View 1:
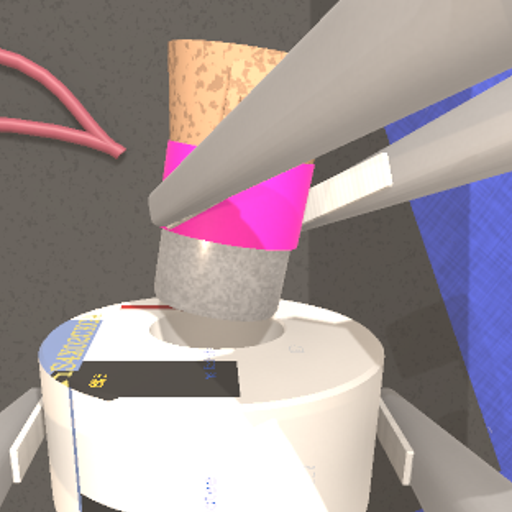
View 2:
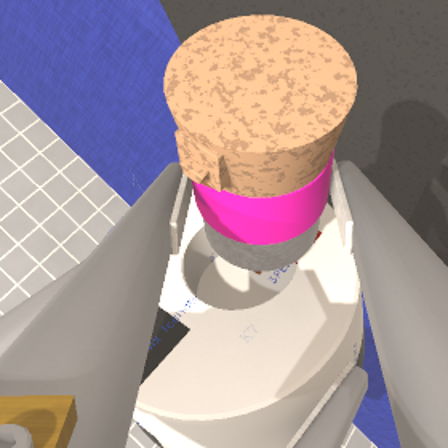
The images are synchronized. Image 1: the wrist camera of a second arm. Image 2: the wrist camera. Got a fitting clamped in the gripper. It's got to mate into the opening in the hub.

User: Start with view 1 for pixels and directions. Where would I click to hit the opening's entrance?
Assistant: [216, 325]
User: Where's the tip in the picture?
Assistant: [214, 303]
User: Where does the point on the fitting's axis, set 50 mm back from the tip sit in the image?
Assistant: [256, 67]
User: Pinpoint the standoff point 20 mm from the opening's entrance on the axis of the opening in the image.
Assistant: [216, 233]
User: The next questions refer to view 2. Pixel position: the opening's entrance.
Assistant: [239, 255]
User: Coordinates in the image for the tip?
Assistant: [261, 223]
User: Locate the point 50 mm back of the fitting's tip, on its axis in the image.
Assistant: [260, 83]
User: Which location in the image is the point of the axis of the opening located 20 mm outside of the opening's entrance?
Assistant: [224, 206]
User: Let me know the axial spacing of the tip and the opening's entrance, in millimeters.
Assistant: 2 mm
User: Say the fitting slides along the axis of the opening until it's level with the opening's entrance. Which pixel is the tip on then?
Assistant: [262, 229]
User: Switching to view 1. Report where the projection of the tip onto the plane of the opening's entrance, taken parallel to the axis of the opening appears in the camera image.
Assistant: [214, 313]
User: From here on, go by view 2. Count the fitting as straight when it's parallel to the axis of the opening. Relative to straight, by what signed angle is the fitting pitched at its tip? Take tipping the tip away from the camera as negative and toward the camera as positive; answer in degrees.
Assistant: -6°
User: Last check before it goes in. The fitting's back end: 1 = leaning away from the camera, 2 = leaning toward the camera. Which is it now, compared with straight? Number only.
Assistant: 2
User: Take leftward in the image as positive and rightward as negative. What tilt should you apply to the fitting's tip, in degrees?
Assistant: -7°
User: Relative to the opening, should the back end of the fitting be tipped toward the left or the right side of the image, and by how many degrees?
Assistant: Toward the left side, 7 degrees
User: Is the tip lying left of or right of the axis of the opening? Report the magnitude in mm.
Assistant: Right, 7 mm
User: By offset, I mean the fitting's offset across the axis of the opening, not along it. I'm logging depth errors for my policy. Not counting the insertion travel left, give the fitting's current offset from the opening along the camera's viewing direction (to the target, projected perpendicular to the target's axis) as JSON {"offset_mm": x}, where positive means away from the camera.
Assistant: {"offset_mm": 6}
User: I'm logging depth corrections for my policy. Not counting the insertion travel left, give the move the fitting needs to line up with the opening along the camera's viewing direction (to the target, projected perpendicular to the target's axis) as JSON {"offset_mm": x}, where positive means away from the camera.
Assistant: {"offset_mm": -6}
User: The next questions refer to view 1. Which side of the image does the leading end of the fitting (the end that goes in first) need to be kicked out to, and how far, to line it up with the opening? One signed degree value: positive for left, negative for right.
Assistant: -9°
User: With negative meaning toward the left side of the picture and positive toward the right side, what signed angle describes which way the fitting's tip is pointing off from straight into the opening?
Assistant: -9°
